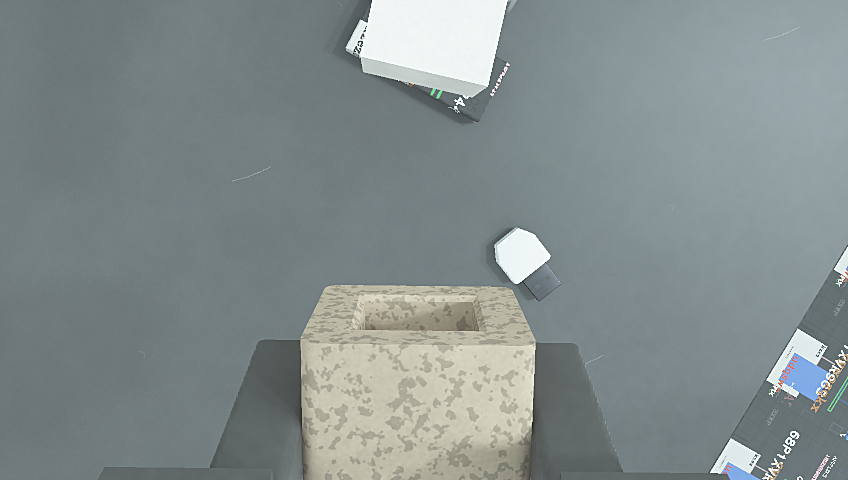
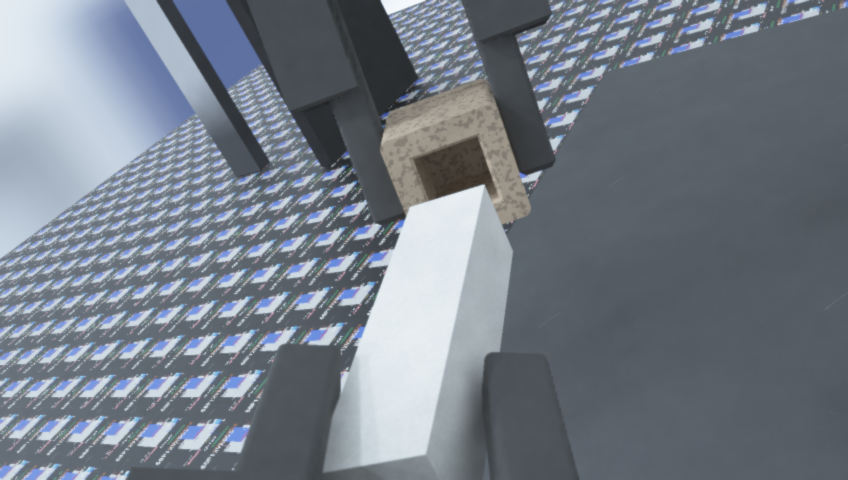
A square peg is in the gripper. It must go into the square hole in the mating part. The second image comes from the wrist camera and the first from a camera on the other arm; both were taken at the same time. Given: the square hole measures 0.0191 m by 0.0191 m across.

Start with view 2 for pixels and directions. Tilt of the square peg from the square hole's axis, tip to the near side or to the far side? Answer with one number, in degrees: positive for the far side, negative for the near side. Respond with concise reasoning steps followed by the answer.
Tip at (461, 229)
50 mm back along its center line: (427, 369)
If it were straight, that would be at (472, 333)
The difference has a component of 35.5 px to the far side
At about 4.82 px/mm, that's 35.5 / 4.82 = 7.4 mm
Its back end leans asin(7.4 / 50) = 9° that way, so its tip points to the near side
So: -9

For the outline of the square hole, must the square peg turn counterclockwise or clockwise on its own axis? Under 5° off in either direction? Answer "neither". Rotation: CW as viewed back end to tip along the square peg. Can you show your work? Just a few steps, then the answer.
Across its tip, its midline runs from (425, 239) to (499, 218)
Matched to the square hole, that would run from (425, 238) to (499, 220)
So it's rolled about 3° counterclockwise
So: neither

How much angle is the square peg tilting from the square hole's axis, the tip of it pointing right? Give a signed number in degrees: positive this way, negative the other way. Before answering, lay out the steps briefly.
Tip at (461, 229)
50 mm back along its center line: (427, 369)
If it were straight, that would be at (472, 333)
The difference has a component of 48.6 px left
At about 5.54 px/mm, that's 48.6 / 5.54 = 8.8 mm
Its back end leans asin(8.8 / 50) = 10° that way, so its tip points right
So: 10

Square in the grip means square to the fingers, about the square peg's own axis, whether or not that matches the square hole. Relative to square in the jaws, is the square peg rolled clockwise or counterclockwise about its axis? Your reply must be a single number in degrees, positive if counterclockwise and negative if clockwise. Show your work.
Across its tip, its midline runs from (425, 239) to (499, 218)
Square in the fingers, that would run from (422, 224) to (501, 234)
So it's rolled about 26° counterclockwise
So: 26

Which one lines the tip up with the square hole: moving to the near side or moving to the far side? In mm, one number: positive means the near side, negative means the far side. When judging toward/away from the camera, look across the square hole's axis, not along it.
0.1

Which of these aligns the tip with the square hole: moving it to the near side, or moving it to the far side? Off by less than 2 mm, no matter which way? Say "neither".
neither
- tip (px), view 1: (421, 78)
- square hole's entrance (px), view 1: (418, 311)
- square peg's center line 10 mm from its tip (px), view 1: (435, 14)
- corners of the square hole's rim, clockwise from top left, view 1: (364, 295), (472, 297), (480, 329), (355, 328)
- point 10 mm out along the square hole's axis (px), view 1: (419, 252)
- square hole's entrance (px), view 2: (456, 179)
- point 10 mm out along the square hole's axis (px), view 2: (457, 191)
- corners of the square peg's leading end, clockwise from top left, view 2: (410, 207), (484, 184), (512, 251), (440, 270)
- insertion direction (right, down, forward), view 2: [0.01, -0.38, 0.92]
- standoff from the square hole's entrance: 37.6 mm
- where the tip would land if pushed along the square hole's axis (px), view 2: (456, 180)
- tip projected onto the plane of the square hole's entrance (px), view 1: (418, 311)

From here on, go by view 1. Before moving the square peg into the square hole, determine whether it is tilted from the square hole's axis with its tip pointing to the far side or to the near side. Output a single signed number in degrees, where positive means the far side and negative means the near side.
-6

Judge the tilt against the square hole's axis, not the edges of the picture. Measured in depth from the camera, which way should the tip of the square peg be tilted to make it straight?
Away from the camera
